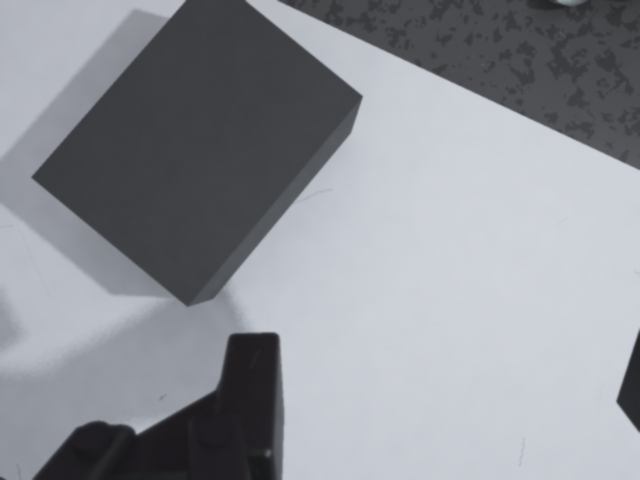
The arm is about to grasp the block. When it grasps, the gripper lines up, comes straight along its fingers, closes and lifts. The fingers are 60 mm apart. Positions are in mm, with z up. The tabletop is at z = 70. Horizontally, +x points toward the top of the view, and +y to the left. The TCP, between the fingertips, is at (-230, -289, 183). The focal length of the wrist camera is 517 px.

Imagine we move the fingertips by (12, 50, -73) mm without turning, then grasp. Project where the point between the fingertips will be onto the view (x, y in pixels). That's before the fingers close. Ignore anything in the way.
(229, 285)

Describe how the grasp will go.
It slips out of the fingers as they lift.

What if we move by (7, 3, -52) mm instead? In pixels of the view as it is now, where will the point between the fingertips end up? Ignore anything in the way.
(388, 308)

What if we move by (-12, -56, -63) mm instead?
(582, 368)
